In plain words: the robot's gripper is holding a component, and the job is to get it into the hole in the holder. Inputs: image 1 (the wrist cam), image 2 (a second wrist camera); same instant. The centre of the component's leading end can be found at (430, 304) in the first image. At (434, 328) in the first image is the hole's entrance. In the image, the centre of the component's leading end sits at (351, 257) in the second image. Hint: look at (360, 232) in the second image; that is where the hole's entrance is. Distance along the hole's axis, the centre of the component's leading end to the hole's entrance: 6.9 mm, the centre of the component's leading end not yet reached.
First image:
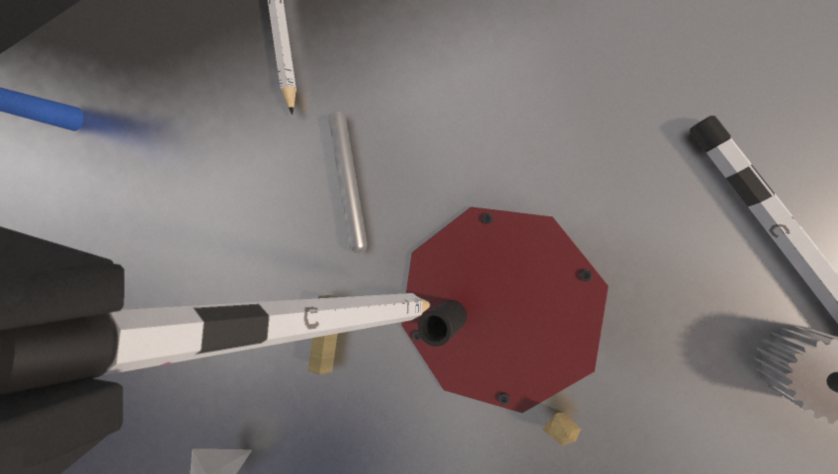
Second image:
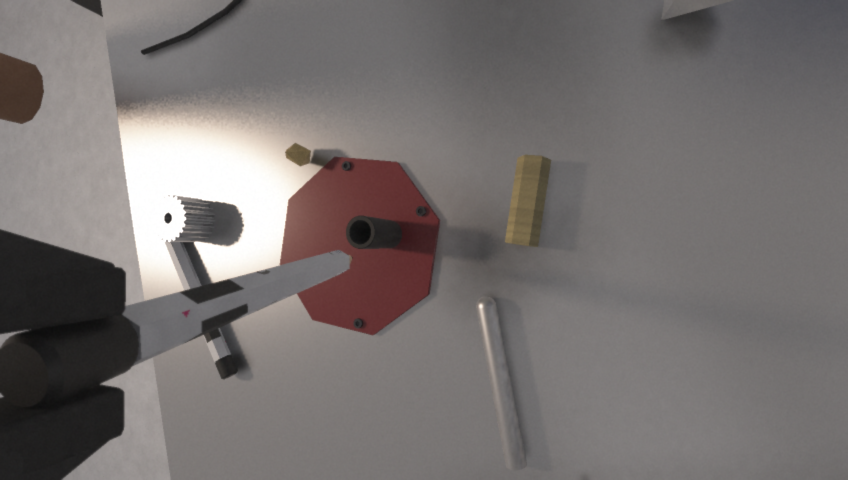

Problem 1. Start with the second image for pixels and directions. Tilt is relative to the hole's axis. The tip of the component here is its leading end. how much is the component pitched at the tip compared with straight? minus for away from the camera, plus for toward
-11°

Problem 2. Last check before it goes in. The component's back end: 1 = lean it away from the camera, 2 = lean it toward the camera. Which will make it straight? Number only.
1

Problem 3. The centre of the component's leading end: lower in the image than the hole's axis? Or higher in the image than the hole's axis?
lower
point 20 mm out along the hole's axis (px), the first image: (419, 340)
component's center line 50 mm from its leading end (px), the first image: (352, 313)
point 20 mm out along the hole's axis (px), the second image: (336, 230)
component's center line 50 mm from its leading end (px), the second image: (298, 276)
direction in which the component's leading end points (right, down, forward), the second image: [0.14, -0.07, 0.99]
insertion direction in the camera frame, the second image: [0.32, 0.02, 0.95]
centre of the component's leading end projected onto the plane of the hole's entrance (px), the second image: (359, 257)
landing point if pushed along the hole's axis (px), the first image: (435, 301)

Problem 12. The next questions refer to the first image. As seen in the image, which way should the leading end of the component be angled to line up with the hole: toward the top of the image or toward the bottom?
top

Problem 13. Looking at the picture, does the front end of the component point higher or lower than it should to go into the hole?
lower
